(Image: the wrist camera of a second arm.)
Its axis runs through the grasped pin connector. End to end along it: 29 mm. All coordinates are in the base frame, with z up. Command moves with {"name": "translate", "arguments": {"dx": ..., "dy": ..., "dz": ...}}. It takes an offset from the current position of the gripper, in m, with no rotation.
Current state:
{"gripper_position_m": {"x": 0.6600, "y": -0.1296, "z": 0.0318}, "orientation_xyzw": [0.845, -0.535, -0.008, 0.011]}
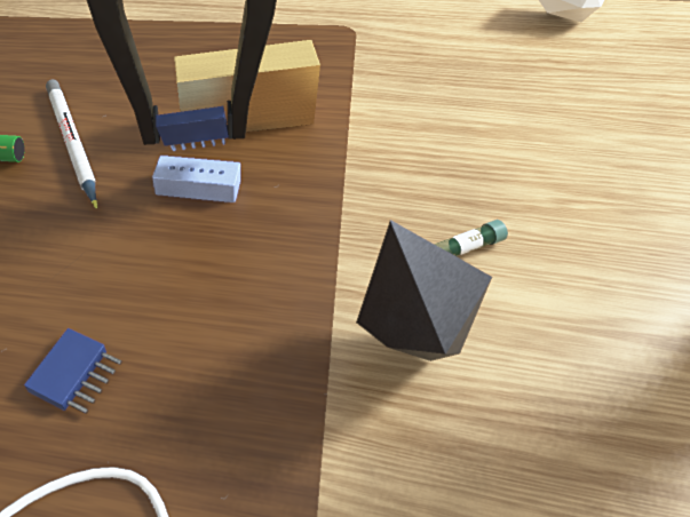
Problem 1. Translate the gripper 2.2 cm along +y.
{"name": "translate", "arguments": {"dx": 0.0000, "dy": 0.0220, "dz": 0.0000}}
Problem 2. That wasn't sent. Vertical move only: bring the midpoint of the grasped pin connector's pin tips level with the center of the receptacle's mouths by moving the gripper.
{"name": "translate", "arguments": {"dx": 0.0000, "dy": 0.0000, "dz": -0.0087}}
